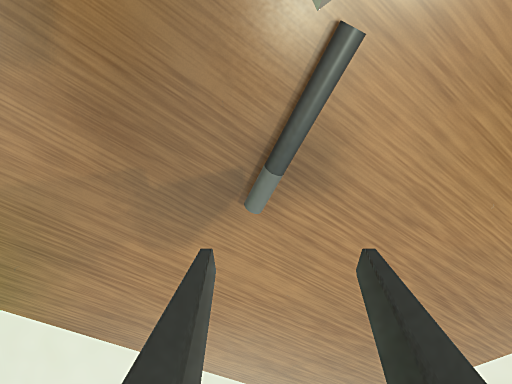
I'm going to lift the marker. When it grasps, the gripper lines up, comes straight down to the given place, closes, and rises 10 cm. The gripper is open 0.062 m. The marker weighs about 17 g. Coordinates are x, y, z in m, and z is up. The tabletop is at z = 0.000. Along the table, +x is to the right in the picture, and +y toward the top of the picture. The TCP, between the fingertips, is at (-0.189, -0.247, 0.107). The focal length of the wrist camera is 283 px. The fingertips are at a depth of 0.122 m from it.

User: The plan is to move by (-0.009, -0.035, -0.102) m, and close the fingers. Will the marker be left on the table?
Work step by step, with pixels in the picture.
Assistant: Open fingertips: (224, 187) and (302, 187)
Their height above the table: 0.004 m
Way in: clear.
The fingers overlap it by 0.012 m from their tips.
Width at the pads: 0.024 m
Once gripped, the pads press on it head-on.
Weight: about 17 g
Center of mass: (293, 135), 0.051 m horizontally from the middle of where it's gripped
The pads can hold that.
Answer: No.

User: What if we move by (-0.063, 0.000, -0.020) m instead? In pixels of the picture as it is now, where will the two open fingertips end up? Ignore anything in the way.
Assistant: (91, 225) and (216, 225)

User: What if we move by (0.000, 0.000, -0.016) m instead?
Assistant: (218, 232) and (349, 232)

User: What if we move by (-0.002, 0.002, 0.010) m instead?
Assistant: (206, 275) and (362, 275)

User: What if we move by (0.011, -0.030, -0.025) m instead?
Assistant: (243, 260) and (354, 260)

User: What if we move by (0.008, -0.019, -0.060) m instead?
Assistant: (242, 206) and (339, 206)

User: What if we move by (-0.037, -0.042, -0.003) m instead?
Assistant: (152, 306) and (269, 306)

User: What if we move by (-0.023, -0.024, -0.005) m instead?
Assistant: (174, 283) and (299, 283)

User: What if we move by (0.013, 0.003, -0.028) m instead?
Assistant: (246, 212) and (370, 211)
